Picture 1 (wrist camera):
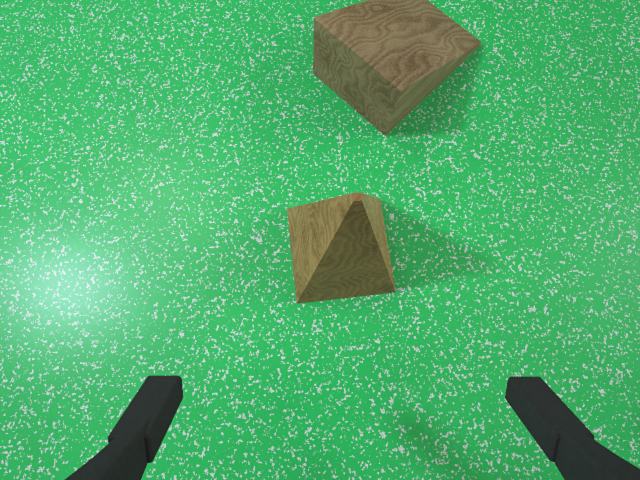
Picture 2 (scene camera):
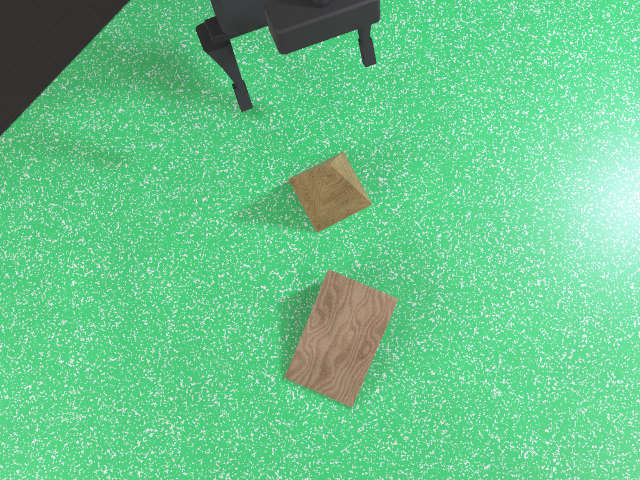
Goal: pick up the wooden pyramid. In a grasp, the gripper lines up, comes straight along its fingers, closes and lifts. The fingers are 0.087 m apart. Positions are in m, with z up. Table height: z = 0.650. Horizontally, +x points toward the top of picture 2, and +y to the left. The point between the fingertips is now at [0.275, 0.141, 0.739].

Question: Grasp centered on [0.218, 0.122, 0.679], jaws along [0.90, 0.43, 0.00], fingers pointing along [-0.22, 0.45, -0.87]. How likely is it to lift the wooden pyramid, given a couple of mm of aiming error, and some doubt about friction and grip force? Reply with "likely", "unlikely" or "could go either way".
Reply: likely
